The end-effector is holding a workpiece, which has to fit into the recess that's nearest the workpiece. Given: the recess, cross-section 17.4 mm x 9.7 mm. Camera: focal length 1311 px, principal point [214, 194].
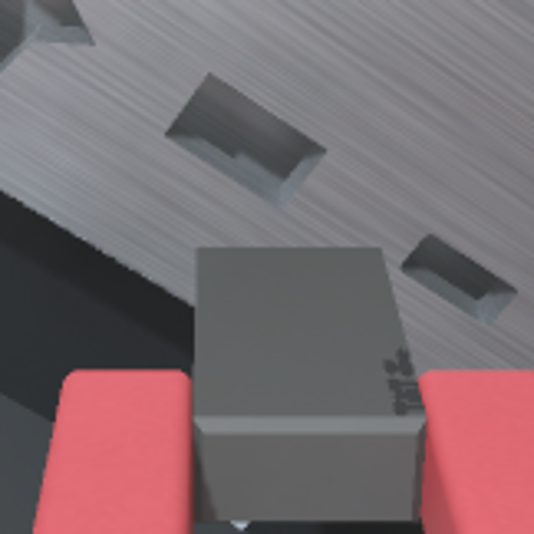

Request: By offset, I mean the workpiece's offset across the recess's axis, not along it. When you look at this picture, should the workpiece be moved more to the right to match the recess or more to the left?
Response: left

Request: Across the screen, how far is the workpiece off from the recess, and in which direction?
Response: 3 mm to the right

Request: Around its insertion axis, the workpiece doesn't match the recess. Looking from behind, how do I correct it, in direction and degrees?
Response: Clockwise by 35°

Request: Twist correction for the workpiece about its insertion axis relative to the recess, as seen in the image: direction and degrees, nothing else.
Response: clockwise 35°

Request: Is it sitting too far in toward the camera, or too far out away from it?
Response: Too far in toward the camera

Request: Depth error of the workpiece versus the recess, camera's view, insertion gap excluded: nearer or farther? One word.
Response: nearer

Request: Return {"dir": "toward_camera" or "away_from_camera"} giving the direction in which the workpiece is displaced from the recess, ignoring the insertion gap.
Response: {"dir": "toward_camera"}
